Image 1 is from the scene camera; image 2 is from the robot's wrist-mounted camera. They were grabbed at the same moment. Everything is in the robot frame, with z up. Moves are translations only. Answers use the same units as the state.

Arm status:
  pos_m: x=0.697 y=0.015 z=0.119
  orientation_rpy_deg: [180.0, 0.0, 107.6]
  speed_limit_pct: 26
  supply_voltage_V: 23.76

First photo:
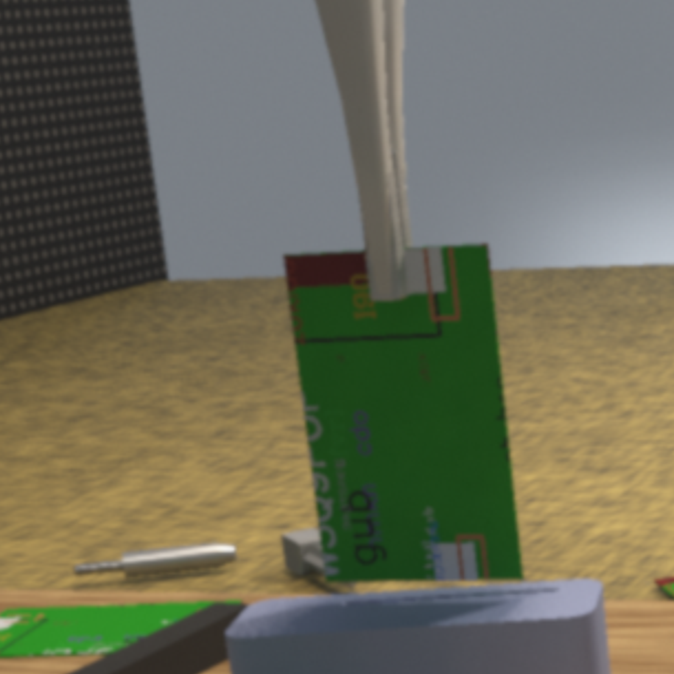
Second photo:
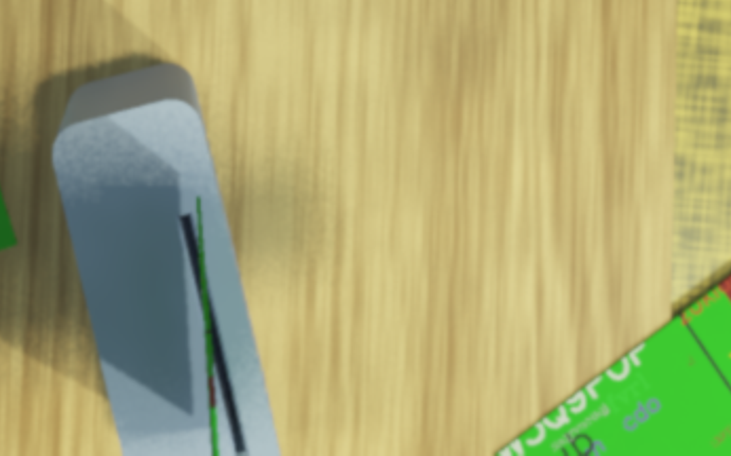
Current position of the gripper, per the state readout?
x=0.697 y=0.015 z=0.119
